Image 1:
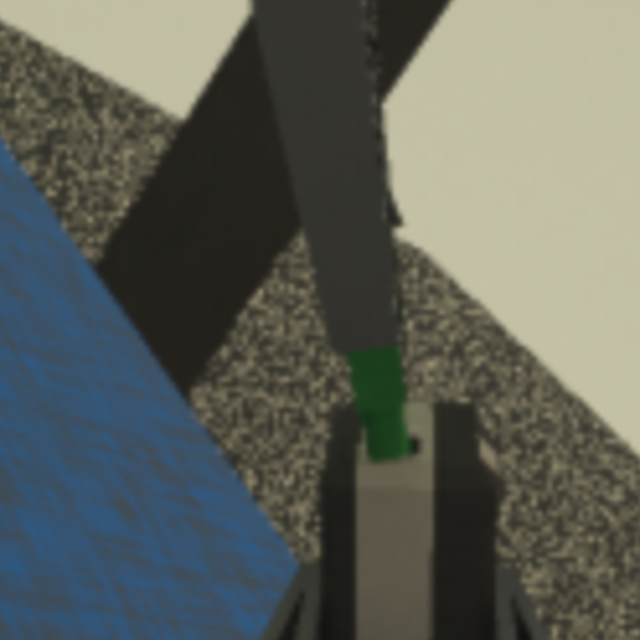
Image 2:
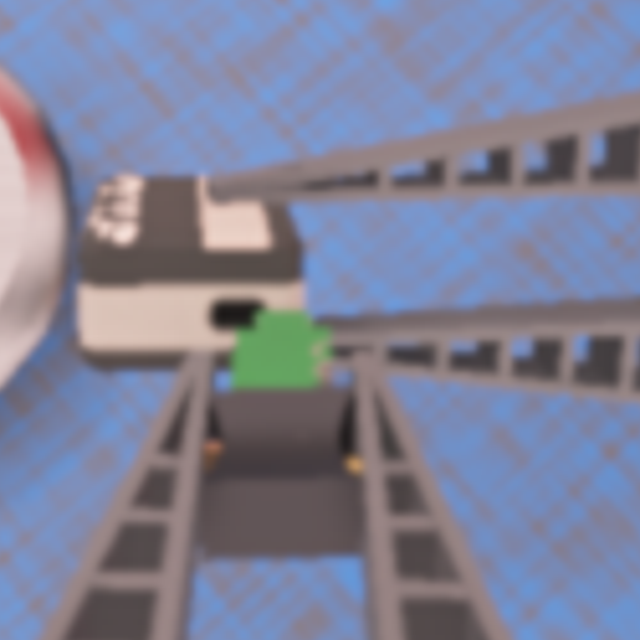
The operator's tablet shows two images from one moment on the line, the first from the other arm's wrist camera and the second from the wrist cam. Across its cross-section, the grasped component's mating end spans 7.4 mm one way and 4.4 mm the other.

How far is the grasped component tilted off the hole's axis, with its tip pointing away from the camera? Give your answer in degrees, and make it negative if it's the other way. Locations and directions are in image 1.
-5.5
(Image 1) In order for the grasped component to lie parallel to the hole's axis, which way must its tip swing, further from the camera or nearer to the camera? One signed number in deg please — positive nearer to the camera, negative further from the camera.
-5.5
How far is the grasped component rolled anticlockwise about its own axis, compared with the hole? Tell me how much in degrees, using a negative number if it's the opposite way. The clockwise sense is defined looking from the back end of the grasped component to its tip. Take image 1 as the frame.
3.7
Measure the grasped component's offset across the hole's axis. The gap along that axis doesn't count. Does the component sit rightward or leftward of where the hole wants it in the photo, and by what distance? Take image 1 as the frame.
Leftward, 1.1 mm
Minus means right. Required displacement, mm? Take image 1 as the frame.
-1.1 mm
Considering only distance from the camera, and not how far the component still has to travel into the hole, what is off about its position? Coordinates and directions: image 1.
It is too close to the camera
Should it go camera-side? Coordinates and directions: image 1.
No.
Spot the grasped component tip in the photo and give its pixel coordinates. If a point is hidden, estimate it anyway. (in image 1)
(388, 452)
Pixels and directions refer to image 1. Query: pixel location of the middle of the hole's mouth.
(398, 445)
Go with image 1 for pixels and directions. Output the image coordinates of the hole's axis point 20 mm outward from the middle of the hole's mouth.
(402, 259)
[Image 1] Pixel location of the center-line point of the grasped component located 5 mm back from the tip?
(381, 405)
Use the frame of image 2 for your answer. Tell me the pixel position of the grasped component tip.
(284, 324)
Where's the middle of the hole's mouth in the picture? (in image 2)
(238, 315)
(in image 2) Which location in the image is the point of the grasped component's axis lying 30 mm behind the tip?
(281, 463)
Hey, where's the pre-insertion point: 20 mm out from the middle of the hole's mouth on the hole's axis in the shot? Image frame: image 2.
(247, 372)
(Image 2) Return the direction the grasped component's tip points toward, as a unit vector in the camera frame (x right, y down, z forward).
[0.04, -0.43, 0.90]
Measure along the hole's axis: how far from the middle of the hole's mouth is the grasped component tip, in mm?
1.0 mm
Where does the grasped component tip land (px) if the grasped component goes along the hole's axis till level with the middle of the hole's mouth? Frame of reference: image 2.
(283, 321)
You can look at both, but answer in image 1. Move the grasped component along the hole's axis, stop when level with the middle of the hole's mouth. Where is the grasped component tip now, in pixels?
(388, 462)
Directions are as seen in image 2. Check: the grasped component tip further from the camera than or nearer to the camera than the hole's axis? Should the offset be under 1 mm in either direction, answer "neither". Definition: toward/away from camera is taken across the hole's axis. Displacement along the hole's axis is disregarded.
further
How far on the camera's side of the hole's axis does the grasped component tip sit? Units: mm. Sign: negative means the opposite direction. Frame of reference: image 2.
-2.1
